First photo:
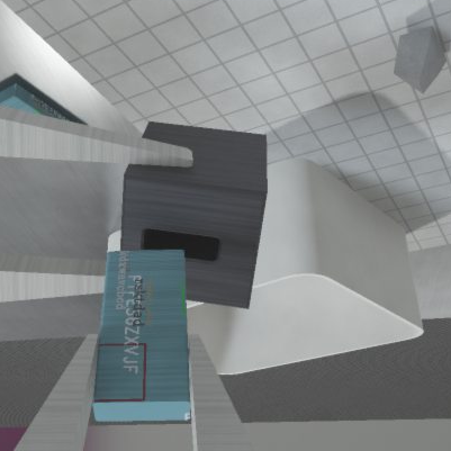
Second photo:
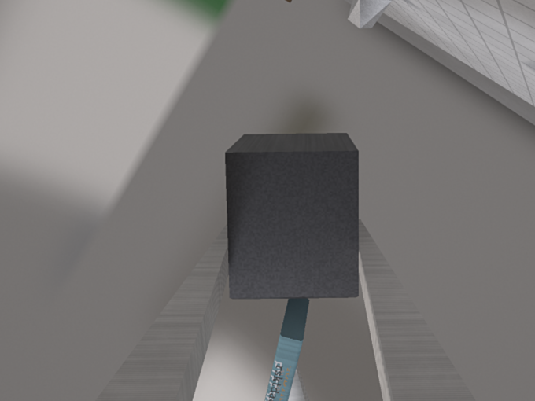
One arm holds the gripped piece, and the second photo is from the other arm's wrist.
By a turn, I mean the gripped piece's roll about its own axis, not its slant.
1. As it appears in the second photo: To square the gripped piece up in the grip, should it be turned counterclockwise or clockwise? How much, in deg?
counterclockwise, 1.9°
